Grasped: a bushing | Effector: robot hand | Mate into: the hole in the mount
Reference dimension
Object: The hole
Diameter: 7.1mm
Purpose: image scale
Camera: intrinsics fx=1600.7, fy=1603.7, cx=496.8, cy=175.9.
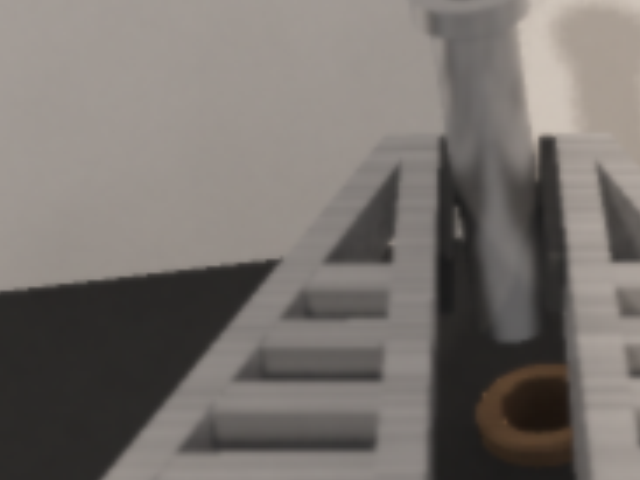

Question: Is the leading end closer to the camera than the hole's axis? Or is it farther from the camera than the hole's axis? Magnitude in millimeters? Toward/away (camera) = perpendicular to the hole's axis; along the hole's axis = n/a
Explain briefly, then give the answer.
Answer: Leading end at [515, 317], hole at [544, 403]
Gap along the axis ≈ 8.6 mm
Pushed straight in, it lands at [527, 402]
Its miss has a component of 2.9 px farther from the camera
Scale that way ≈ 7.73 px/mm
Offset = 2.9 / 7.73 = 0.4 mm
So: Farther, 0.4 mm
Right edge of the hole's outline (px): [586, 397]
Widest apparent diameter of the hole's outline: 86 px
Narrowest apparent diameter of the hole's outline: 55 px
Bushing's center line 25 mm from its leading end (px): [474, 35]
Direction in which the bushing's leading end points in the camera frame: [0.12, 0.85, 0.51]
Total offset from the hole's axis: 1.4 mm
